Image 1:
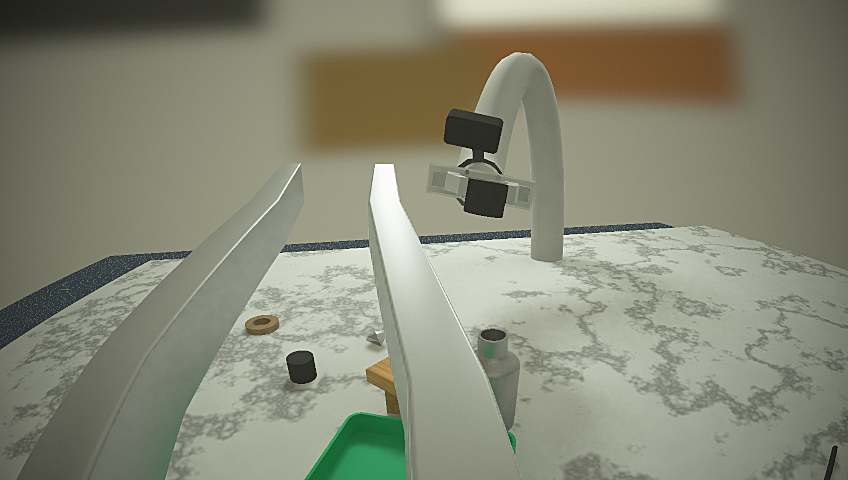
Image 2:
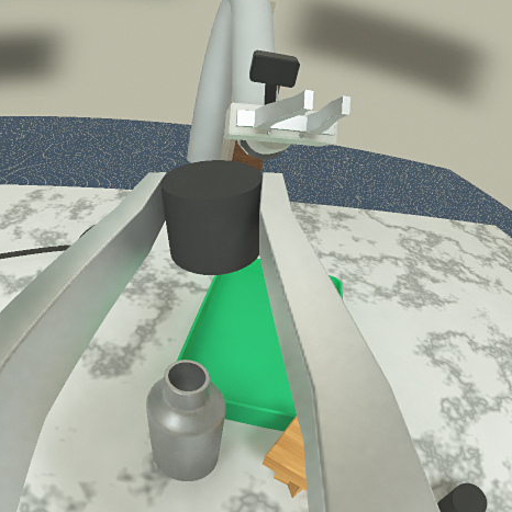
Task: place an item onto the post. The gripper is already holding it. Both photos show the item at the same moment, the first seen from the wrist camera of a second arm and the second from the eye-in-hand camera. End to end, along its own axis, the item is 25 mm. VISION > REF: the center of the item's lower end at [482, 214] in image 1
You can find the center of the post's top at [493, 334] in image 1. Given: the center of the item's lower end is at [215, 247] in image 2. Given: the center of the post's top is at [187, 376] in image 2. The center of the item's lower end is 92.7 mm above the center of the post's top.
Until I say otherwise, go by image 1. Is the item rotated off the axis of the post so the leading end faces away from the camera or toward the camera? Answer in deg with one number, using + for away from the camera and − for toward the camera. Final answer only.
-4

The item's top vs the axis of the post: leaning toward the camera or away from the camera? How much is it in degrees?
away, 4 deg

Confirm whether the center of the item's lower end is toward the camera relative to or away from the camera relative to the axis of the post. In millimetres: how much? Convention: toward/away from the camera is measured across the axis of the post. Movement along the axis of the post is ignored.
away, 18 mm

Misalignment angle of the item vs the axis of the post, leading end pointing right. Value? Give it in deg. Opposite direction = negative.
-10

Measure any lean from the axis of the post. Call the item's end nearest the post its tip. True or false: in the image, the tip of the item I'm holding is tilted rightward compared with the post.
False

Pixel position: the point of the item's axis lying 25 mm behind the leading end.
[488, 181]

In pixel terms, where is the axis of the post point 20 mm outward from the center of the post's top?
[494, 311]

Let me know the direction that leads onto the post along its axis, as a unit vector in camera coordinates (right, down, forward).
[0.03, 0.97, 0.22]

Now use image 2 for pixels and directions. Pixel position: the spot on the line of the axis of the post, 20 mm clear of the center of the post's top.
[188, 351]

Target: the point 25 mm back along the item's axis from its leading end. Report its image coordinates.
[211, 178]

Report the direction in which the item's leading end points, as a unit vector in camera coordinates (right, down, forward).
[-0.06, 0.83, 0.55]

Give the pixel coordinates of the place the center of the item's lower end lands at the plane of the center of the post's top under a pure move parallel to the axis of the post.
[198, 407]

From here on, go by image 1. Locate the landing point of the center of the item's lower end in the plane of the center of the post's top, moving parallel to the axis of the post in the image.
[481, 324]
